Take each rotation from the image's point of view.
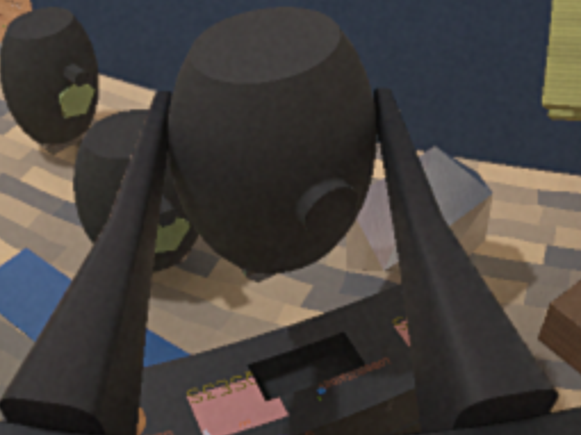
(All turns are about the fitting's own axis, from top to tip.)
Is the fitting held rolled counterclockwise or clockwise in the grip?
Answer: counterclockwise
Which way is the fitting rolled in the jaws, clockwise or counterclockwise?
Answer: counterclockwise
